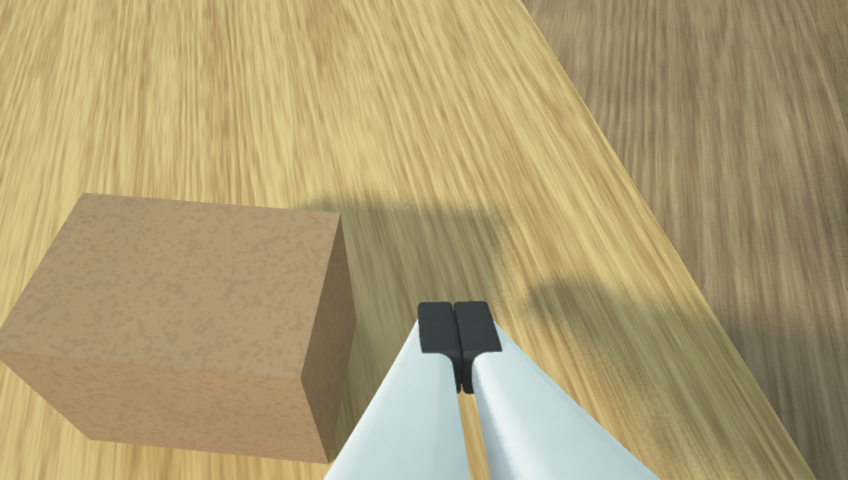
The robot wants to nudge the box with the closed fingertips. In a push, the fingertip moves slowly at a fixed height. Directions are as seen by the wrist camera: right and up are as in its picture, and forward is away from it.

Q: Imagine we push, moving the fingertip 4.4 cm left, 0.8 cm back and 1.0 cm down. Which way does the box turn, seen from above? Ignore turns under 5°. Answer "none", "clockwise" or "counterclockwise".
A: clockwise

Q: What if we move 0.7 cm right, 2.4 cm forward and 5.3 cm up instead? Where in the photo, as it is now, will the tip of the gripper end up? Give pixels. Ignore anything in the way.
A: [472, 121]

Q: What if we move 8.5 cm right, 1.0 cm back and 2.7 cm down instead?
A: [824, 442]

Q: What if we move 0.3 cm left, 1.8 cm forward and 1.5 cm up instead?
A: [437, 254]

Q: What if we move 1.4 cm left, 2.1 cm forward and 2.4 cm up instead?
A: [399, 225]

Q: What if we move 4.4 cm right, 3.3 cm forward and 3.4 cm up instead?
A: [593, 191]

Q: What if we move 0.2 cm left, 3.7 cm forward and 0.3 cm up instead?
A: [440, 294]

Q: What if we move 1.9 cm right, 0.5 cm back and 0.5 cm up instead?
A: [534, 299]
